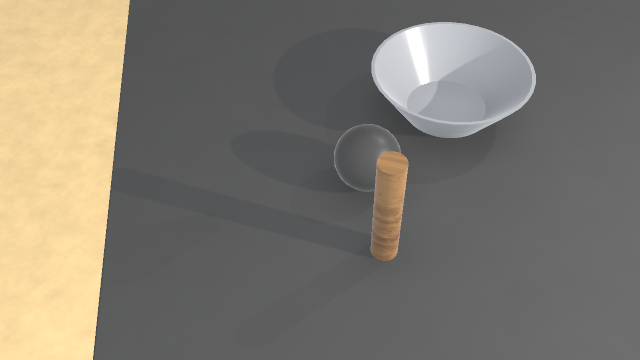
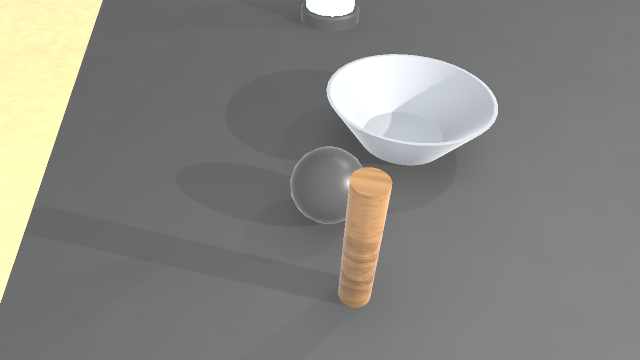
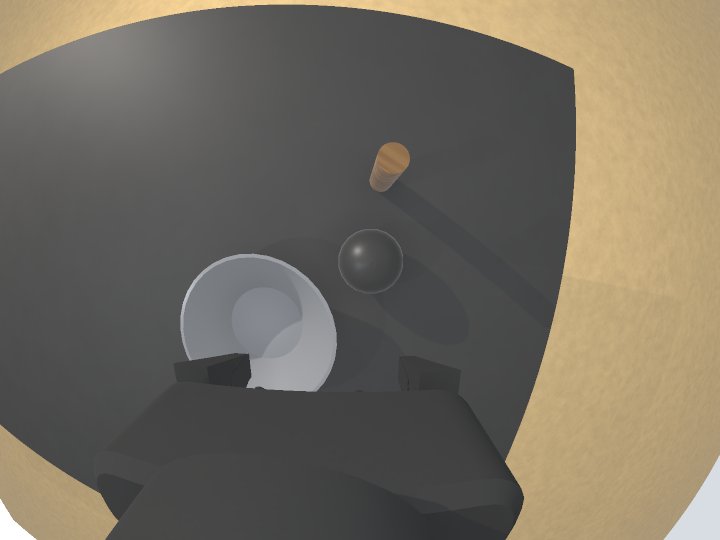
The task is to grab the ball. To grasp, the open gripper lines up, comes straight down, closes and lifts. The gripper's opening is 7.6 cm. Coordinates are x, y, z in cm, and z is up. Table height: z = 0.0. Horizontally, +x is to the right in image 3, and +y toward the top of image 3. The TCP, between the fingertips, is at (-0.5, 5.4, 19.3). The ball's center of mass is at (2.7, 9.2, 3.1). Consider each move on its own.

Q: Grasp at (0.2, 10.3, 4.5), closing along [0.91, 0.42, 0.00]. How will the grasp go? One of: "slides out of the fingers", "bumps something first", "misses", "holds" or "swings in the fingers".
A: bumps something first

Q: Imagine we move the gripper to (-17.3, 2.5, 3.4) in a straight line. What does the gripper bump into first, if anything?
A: Nothing

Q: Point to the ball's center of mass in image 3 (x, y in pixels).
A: (370, 261)

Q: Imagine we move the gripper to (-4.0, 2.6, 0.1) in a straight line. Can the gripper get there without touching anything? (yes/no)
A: no

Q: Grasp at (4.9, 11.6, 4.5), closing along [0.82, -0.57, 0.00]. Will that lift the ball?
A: No

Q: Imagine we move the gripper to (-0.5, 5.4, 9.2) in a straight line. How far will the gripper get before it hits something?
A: All the way

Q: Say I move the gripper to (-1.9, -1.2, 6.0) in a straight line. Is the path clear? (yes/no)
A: yes

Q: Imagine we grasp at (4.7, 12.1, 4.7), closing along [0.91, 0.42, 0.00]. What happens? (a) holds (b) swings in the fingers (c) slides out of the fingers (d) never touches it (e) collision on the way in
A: e

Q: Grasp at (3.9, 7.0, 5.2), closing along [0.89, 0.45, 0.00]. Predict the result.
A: It slips out as the fingers close.

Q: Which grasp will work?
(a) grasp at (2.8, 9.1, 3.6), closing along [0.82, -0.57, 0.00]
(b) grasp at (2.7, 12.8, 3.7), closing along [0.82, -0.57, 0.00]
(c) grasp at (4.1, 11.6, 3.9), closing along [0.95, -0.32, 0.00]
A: (a)
